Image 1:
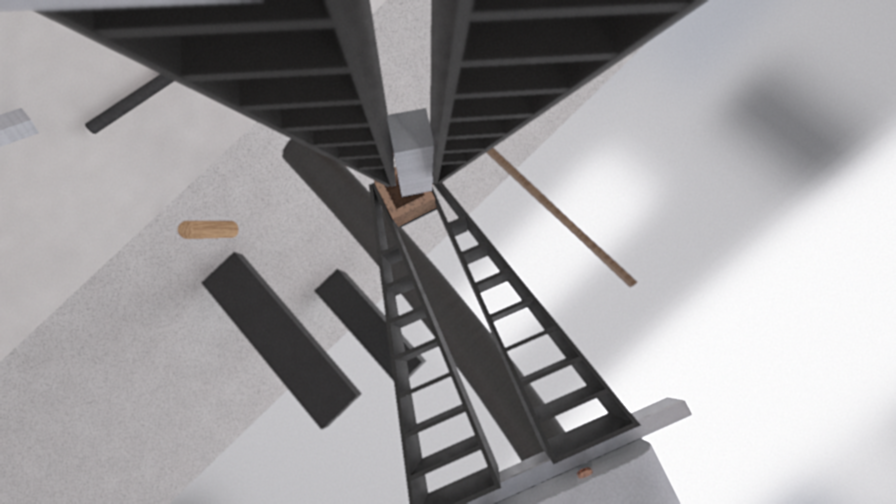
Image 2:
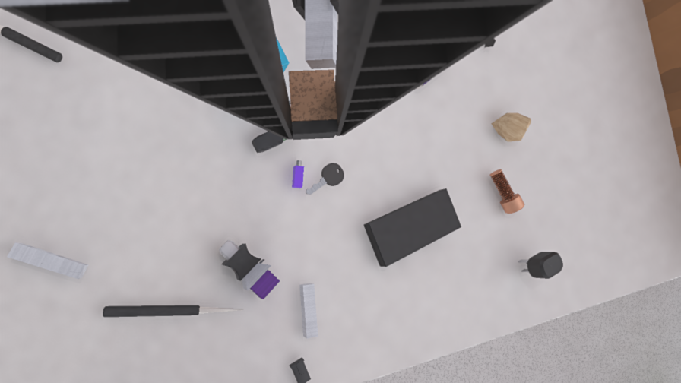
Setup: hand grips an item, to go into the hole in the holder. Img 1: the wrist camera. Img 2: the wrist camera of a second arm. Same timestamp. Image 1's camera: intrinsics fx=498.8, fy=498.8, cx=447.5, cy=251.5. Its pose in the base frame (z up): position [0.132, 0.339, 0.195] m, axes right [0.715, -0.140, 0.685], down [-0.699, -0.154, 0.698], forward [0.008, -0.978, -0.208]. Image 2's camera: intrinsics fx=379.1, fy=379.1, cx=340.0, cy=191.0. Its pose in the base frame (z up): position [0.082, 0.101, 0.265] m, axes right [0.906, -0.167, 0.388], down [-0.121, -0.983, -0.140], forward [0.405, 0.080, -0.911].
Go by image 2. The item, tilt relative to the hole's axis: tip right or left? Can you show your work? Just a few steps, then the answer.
Tip at (321, 64)
20 mm back along its center line: (321, 14)
If it were straight, that would be at (318, 14)
The difference has a component of 3.3 px right
At about 2.47 px/mm, that's 3.3 / 2.47 = 1.3 mm
Its back end leans asin(1.3 / 20) = 4° that way, so its tip points left
=> Left

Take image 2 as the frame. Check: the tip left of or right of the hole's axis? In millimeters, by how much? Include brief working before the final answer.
Tip at (321, 64), hole at (310, 76)
Gap along the axis ≈ 5.0 mm
Pushed straight in, it lands at (322, 76)
Its miss has a component of 12.0 px right
Scale that way ≈ 2.47 px/mm
Offset = 12.0 / 2.47 = 4.9 mm
=> 4.9 mm right

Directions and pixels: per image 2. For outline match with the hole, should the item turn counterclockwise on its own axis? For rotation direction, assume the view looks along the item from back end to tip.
Yes
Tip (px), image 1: (414, 179)
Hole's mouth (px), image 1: (403, 188)
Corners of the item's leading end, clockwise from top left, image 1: (396, 167), (425, 162), (431, 190), (402, 196)
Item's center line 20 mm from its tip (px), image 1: (412, 162)
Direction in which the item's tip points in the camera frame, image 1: [-0.05, 0.13, 0.99]
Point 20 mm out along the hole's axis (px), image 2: (307, 27)
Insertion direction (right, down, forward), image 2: [0.07, 1.00, 0.02]
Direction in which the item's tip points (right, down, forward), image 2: [0.00, 1.00, 0.01]
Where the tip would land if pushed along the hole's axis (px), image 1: (415, 182)
